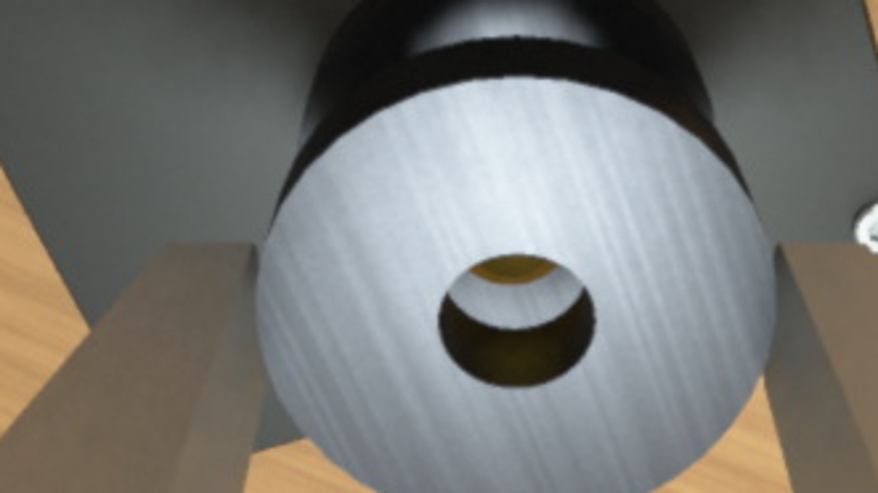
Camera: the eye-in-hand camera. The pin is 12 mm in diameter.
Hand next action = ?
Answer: It's lined up and straight, so slide it straight on.

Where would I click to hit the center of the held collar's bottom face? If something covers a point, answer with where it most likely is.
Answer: (514, 265)

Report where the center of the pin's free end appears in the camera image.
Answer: (511, 241)

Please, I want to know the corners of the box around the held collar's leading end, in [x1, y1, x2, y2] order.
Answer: [271, 34, 754, 460]

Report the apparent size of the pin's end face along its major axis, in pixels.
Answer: 82 px

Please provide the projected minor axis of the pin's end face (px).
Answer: 72 px

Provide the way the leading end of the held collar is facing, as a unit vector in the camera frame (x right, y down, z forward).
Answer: [-0.01, -0.46, 0.89]

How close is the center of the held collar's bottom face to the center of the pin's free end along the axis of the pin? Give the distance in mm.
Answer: 5.7 mm

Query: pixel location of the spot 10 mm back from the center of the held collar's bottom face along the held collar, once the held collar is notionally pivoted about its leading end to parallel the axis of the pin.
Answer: (516, 320)

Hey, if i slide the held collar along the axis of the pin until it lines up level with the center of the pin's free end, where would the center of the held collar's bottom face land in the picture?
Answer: (513, 236)
